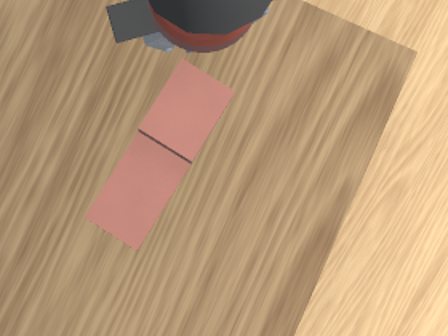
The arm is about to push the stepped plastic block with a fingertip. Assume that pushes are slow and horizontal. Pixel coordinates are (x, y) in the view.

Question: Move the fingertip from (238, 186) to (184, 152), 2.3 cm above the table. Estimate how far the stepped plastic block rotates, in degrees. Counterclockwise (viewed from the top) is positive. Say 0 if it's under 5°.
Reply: 0
